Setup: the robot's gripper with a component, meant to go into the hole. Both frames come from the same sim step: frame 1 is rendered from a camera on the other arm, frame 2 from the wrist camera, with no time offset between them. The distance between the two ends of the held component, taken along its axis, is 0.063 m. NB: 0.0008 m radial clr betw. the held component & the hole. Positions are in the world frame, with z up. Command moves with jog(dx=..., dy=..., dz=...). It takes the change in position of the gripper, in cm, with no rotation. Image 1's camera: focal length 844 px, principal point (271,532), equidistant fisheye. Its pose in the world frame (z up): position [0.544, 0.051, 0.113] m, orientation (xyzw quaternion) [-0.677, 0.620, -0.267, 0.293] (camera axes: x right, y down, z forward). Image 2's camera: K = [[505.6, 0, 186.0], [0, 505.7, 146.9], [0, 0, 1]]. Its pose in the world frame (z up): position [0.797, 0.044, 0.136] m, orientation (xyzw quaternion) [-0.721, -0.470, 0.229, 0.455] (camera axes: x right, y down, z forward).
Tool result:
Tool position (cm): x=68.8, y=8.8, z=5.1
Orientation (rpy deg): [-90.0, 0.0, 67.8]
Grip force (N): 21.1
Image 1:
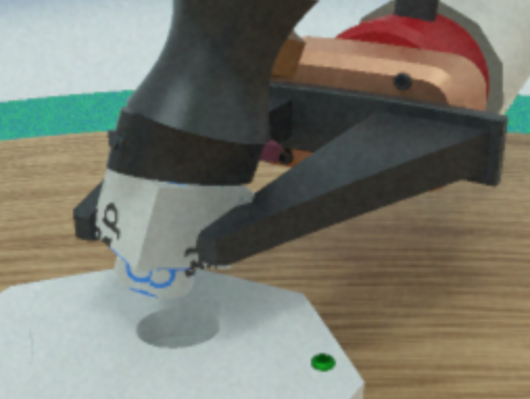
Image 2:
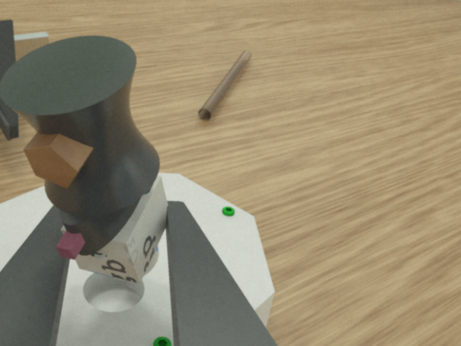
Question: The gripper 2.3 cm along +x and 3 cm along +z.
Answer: jog(dx=2.3, dy=0.0, dz=3.0)
